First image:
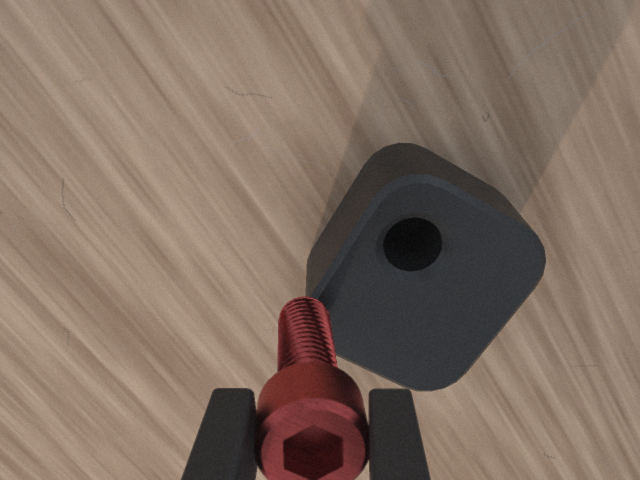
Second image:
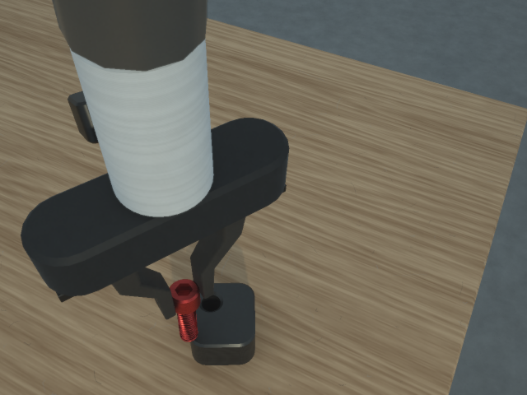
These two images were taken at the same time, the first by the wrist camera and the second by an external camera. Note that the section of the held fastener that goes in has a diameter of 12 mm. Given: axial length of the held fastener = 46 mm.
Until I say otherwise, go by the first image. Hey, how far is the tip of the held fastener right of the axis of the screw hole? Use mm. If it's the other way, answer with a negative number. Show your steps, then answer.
Tip at (304, 318), screw hole at (414, 248)
Gap along the axis ≈ 2.3 mm
Pushed straight in, it lands at (304, 313)
Its miss has a component of 116.8 px left
Scale that way ≈ 4.43 px/mm
Offset = 116.8 / 4.43 = 26.4 mm
Answer: -26.4
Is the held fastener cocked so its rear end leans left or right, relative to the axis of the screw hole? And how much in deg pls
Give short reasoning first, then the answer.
Tip at (304, 318)
30 mm back along its center line: (309, 394)
If it were straight, that would be at (300, 406)
The difference has a component of 10.7 px right
At about 5.48 px/mm, that's 10.7 / 5.48 = 2.0 mm
Its rear end leans asin(2.0 / 30) = 4° that way, so its tip points left
Answer: Right, 4°
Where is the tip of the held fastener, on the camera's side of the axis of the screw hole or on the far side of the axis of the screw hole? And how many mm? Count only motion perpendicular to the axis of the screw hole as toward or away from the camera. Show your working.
The first image: tip at (304, 318), screw hole at (414, 248)
The second image: tip at (189, 334), screw hole at (210, 301)
Let g be the gap along the axis, d the offset away from the first image's camera, and s the offset to the right in the first image
s ≈ -26.4 mm
In the first image it looks 7.2 mm out along the axis: 0.45 g + 0.87 d + 0.2 s = 7.2
In the second image it looks -19.5 mm out along the axis: 0.54 g - 0.73 d + 0.43 s = -19.5
Solving: g = 2.5 mm, d = 13.0 mm
Answer: Far side, 13.0 mm
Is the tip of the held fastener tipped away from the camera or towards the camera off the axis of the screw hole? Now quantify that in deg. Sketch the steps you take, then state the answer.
If it were straight, the held fastener would be seen about 32° from end-on
It's seen about 27° from end-on
Its rear end leans 32 - 27 = 5° towards the camera, so its tip points away from the camera
Answer: Away, 5°
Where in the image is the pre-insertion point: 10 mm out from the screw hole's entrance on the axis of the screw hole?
(421, 269)
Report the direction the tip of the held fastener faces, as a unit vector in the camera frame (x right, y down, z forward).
[-0.06, -0.33, 0.94]
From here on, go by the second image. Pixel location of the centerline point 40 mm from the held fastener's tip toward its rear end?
(184, 295)
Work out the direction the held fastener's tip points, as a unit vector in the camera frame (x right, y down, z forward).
[-0.02, 0.75, 0.66]
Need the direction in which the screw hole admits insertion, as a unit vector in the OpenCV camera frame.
[-0.01, 0.68, 0.73]
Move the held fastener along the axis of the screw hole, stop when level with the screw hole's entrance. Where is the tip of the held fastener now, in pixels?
(189, 336)
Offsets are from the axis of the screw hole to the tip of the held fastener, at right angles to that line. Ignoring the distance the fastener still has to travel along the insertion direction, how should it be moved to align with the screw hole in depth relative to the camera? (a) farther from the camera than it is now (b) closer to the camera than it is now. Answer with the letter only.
a
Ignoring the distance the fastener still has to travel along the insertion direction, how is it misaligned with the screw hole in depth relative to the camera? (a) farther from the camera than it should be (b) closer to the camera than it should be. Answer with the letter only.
b
